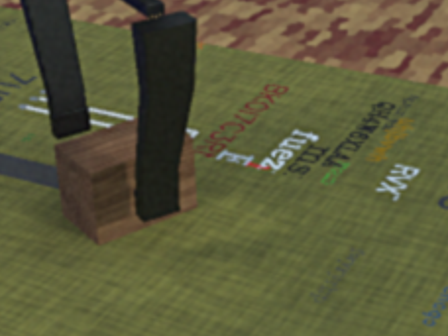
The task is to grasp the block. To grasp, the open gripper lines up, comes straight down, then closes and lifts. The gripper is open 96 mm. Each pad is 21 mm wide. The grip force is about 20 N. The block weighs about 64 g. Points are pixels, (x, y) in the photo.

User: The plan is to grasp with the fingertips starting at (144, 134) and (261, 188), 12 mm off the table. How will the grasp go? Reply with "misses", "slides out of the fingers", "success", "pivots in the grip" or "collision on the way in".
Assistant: misses
